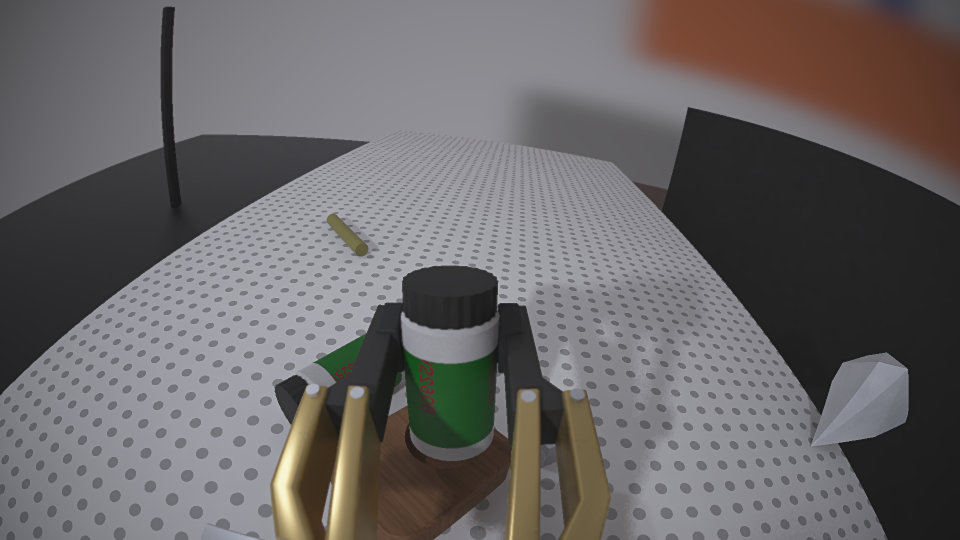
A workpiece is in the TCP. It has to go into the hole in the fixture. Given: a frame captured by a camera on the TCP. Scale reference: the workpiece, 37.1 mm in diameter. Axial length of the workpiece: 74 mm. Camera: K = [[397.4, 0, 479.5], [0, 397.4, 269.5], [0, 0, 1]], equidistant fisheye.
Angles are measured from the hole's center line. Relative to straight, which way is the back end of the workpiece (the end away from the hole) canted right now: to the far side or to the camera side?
Far side

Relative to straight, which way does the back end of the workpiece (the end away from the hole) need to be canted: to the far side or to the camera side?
Camera side

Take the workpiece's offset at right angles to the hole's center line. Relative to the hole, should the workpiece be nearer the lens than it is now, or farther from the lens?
Farther

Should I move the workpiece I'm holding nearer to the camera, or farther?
I should move it farther.

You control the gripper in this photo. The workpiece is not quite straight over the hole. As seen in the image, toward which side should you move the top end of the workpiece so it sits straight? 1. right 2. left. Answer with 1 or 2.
1

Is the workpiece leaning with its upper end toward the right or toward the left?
Its upper end is leaning toward the left.

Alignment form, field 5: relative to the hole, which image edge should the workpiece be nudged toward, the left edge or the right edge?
Left edge

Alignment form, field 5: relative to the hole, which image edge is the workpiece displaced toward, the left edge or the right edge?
Right edge
